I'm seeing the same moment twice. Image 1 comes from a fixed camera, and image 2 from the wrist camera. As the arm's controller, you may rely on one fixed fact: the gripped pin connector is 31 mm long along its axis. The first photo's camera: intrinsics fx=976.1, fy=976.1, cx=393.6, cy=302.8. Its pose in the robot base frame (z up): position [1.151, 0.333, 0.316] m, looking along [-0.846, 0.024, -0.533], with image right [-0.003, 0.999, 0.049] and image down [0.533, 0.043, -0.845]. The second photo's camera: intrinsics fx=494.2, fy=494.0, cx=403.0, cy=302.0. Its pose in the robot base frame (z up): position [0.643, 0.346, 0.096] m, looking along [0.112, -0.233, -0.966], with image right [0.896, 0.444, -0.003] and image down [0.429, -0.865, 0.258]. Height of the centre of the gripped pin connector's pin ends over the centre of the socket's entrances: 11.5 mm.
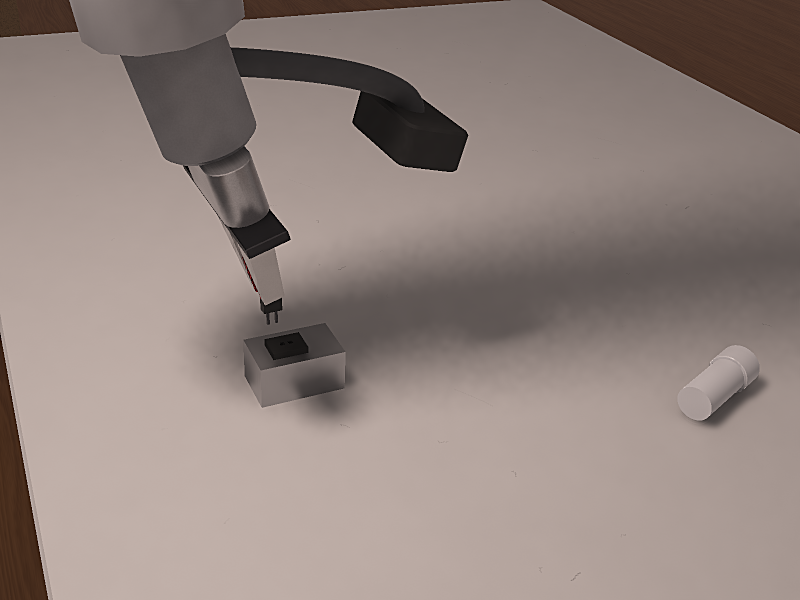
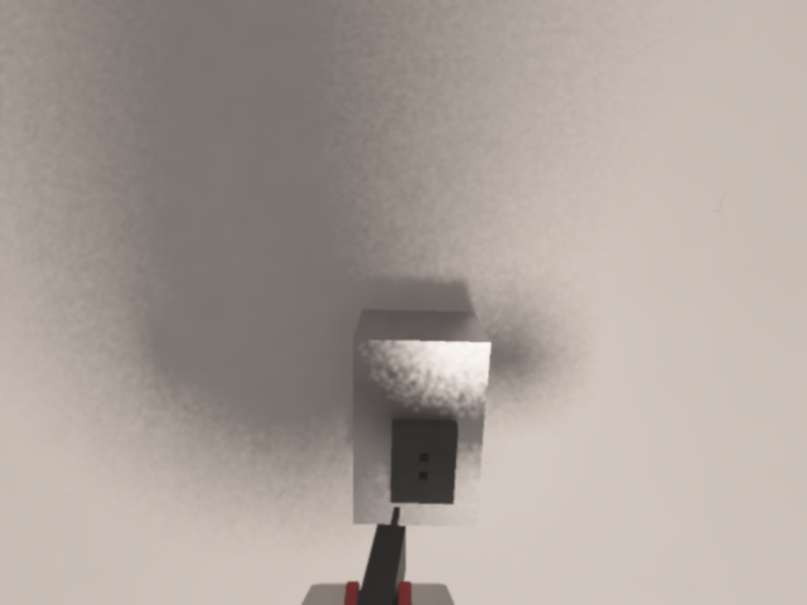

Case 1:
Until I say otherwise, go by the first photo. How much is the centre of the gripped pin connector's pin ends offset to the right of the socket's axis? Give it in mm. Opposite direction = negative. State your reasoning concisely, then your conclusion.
Tip at (272, 323), socket at (286, 342)
Gap along the axis ≈ 11.5 mm
Pushed straight in, it lands at (272, 339)
Its miss has a component of 13.5 px left
Scale that way ≈ 1.71 px/mm
Offset = 13.5 / 1.71 = 7.9 mm
Final answer: -7.9
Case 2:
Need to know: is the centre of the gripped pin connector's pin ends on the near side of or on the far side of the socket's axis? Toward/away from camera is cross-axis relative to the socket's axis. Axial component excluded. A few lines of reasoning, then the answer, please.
The first photo: tip at (272, 323), socket at (286, 342)
The second photo: tip at (397, 519), socket at (423, 467)
Let g be the gap along the axis, d the offset away from the first photo's camera, and s the offset to the right in the first photo
s ≈ -7.9 mm
In the first photo it looks 11.6 mm out along the axis: 0.82 g + 0.57 d = 11.6
In the second photo it looks -6.8 mm across the axis (right is positive): -0.92 d + 0.4 s = -6.8
Solving: g = 11.4 mm, d = 4.0 mm
Final answer: far side
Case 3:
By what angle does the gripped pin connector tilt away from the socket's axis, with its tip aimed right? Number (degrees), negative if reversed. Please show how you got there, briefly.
Tip at (272, 323)
10 mm back along its center line: (271, 307)
If it were straight, that would be at (272, 308)
The difference has a component of 0.7 px left
At about 1.74 px/mm, that's 0.7 / 1.74 = 0.4 mm
Its tail end leans asin(0.4 / 10) = 2° that way, so its tip points right
Final answer: +2
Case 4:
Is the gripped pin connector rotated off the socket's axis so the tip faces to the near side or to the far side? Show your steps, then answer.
If it were straight, the gripped pin connector would be seen about 57° from end-on
It's seen about 63° from end-on
Its tail end leans 63 - 57 = 6° to the far side, so its tip points to the near side
Final answer: near side
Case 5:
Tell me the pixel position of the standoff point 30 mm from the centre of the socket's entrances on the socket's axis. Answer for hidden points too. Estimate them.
(285, 299)
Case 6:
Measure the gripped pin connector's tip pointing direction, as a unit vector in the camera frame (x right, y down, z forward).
[0.00, 0.90, 0.44]
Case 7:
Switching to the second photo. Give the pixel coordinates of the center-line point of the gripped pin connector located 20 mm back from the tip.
(383, 589)
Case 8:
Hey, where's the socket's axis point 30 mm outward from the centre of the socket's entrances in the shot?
(429, 558)
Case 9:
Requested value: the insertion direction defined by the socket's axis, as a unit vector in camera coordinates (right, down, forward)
[0.00, -0.26, 0.97]
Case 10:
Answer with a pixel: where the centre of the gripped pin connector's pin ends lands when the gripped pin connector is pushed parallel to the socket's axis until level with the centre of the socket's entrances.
(398, 488)
